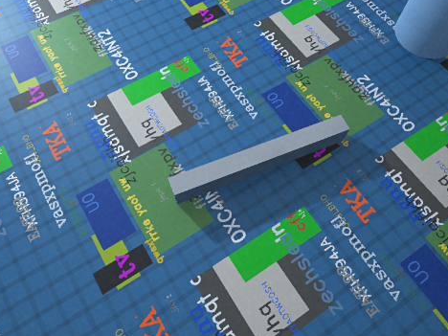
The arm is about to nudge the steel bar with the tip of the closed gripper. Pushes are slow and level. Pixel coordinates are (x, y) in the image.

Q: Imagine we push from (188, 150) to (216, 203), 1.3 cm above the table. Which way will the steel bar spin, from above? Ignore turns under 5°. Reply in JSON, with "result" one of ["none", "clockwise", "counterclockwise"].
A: {"result": "counterclockwise"}
